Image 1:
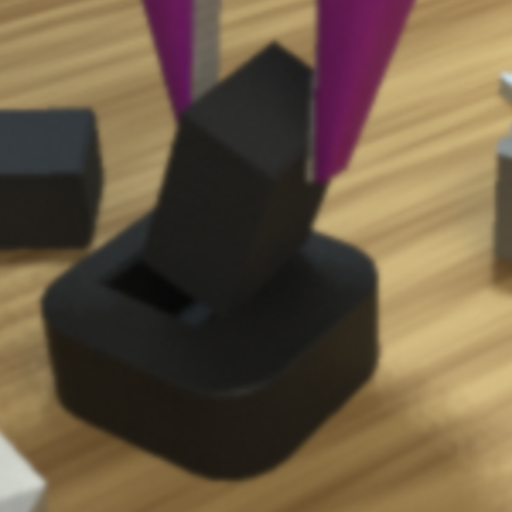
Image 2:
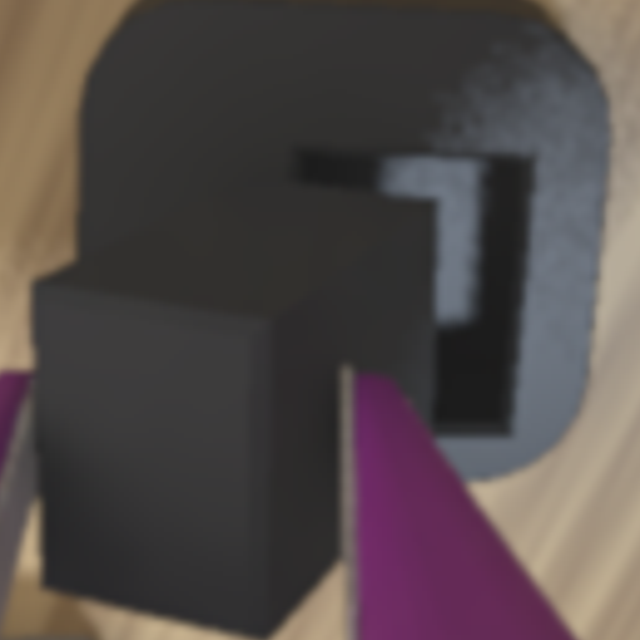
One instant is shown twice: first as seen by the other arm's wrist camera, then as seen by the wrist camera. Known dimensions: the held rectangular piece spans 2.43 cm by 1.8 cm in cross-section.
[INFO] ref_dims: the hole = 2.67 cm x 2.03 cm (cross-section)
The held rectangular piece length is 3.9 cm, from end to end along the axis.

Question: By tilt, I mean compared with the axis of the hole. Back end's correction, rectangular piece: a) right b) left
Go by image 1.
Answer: b
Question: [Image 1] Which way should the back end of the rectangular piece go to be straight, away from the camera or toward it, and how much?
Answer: Away from the camera, 16.7 degrees.
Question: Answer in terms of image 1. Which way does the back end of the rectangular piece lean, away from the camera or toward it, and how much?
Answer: Toward the camera, 16.7 degrees.
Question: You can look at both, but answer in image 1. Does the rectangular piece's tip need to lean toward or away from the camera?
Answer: It needs to lean toward the camera.
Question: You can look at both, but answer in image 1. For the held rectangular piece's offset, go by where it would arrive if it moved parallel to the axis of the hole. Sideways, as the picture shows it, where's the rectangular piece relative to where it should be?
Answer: Too far right
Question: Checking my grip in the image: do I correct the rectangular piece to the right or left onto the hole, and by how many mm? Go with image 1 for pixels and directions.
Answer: Left, 5 mm
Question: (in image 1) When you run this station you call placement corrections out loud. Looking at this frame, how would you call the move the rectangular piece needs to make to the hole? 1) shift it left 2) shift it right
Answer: 1
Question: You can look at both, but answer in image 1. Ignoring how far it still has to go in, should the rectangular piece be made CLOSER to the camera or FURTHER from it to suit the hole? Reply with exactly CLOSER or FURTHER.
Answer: FURTHER
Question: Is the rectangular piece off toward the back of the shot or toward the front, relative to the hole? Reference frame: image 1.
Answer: Toward the front
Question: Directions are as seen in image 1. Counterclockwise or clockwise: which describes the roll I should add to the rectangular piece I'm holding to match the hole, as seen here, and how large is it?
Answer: Clockwise, 2.3°.
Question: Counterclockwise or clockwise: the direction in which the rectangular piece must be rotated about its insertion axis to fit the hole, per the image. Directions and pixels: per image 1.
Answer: clockwise
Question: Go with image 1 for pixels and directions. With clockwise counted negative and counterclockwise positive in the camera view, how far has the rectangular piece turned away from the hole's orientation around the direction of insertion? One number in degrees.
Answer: +2.3°
